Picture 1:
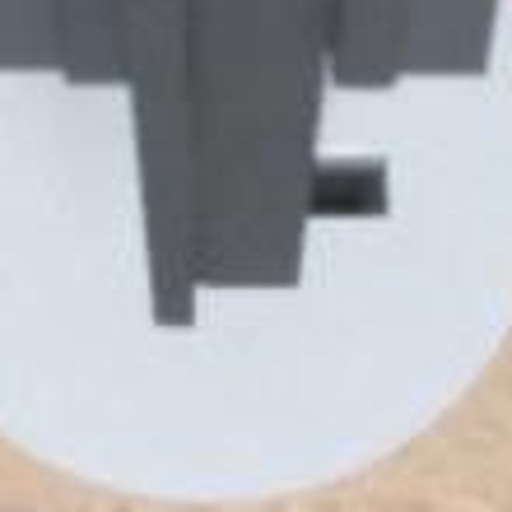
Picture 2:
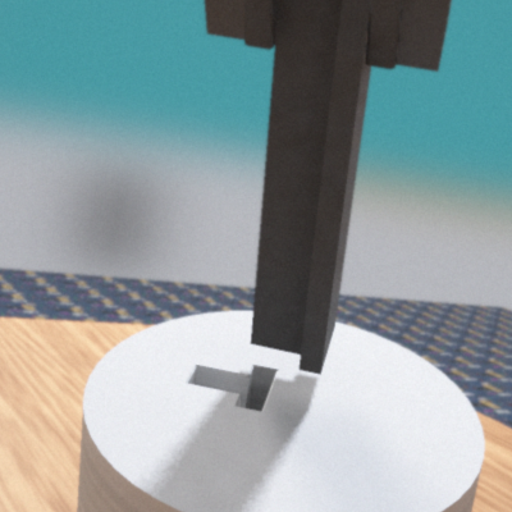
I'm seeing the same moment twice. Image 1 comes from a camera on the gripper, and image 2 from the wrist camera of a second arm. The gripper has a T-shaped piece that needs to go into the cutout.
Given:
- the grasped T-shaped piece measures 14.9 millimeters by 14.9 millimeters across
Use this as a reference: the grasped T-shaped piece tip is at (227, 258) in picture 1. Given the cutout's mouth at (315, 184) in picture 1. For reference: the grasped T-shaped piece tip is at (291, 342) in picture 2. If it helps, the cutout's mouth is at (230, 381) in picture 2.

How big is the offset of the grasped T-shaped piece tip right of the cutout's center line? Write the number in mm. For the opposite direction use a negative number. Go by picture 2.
+10.7

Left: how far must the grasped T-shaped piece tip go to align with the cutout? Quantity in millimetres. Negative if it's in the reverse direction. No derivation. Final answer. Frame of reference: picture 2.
+10.7

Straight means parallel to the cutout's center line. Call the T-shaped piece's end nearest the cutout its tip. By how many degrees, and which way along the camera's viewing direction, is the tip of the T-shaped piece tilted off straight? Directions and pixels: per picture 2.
11.3° away from the camera

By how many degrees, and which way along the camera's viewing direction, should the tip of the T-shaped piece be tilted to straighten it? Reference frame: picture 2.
11.3° toward the camera

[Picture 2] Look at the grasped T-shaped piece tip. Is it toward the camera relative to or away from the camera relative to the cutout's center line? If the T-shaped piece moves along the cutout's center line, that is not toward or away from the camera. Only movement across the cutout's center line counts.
away

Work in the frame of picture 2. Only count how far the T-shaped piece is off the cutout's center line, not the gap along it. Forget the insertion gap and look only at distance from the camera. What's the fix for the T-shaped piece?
Move it toward the camera.

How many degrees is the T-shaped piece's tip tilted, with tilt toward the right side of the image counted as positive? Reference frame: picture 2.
1.5°

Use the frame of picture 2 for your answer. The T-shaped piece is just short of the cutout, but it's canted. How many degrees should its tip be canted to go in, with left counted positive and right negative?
+1.5°
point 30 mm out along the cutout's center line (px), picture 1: (331, 138)
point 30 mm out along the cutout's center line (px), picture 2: (247, 236)
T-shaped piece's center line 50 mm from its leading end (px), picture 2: (316, 111)
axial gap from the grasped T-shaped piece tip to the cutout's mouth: 6.2 mm
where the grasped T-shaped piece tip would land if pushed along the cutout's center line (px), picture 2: (287, 370)
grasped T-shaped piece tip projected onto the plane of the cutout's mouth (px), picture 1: (226, 264)

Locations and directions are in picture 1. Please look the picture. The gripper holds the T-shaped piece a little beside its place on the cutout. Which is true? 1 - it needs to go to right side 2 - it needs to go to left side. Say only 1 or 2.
1

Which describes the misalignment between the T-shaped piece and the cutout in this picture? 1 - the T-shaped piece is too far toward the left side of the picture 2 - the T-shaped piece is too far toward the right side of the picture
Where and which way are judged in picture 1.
1
